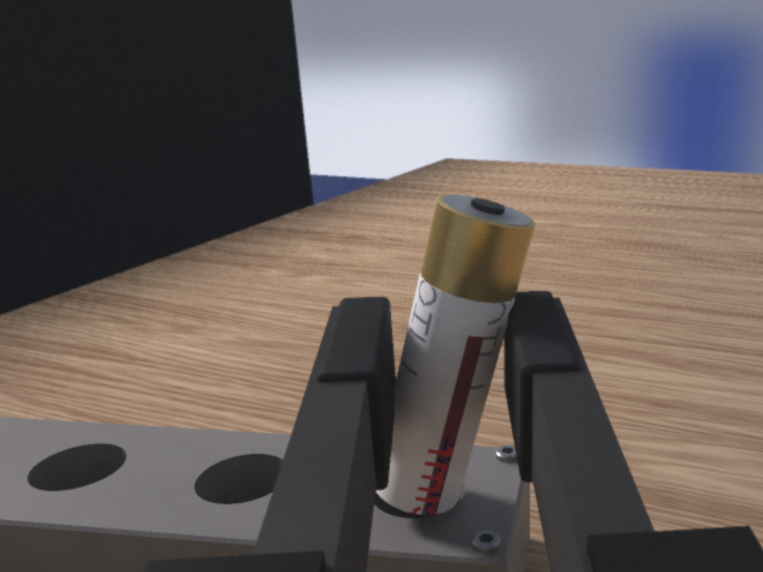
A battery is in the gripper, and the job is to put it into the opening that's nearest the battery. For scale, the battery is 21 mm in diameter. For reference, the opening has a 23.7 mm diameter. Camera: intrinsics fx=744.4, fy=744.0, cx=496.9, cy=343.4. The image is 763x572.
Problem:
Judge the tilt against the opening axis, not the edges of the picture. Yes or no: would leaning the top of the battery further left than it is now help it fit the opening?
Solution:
yes

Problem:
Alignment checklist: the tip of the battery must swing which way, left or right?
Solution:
right

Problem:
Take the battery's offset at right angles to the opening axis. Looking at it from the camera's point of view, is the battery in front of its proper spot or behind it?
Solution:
front
